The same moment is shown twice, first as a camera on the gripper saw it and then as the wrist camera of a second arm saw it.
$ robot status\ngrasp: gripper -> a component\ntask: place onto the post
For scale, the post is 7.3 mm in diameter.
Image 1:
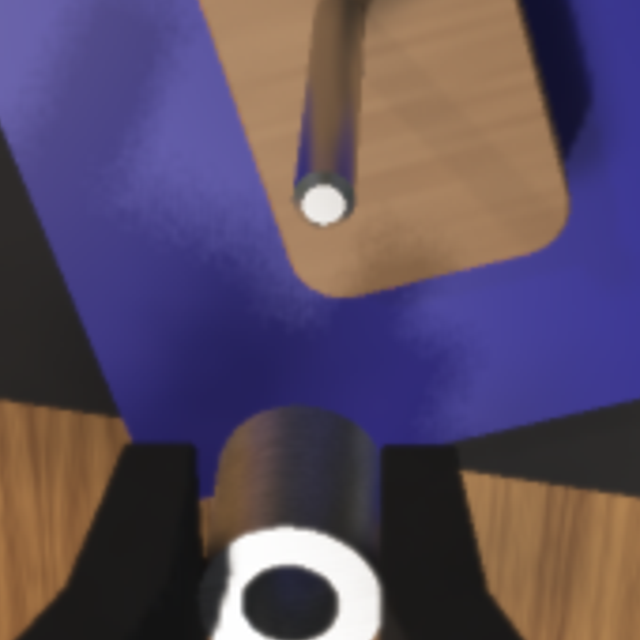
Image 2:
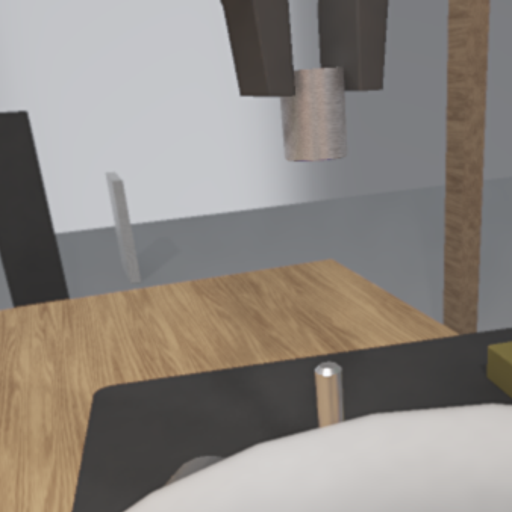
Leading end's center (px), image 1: [301, 474]
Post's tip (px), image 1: [323, 204]
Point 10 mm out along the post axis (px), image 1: [320, 245]
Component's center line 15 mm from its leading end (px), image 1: [292, 573]
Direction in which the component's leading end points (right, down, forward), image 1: [0.04, -0.51, 0.86]
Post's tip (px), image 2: [328, 365]
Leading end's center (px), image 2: [316, 157]
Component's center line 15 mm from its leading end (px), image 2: [311, 89]
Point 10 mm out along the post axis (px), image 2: [326, 331]
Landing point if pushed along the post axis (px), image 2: [328, 365]
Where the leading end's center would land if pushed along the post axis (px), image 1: [323, 207]
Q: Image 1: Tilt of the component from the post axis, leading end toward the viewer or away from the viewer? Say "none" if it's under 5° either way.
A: none
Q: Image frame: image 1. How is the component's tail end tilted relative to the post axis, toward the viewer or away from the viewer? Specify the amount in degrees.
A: 0°
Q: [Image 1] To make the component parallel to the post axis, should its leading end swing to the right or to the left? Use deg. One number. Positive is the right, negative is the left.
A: 0
